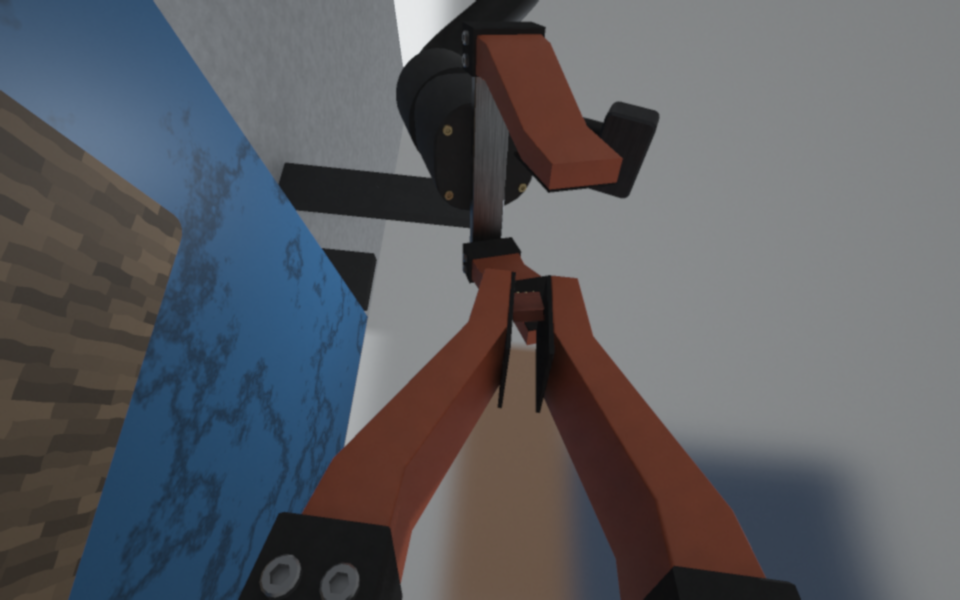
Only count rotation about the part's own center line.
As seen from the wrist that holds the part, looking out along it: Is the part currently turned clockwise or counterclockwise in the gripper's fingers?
Counterclockwise

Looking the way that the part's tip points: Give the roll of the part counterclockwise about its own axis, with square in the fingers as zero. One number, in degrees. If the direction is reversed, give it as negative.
10

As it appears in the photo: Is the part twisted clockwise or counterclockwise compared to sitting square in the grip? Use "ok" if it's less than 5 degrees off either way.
Counterclockwise
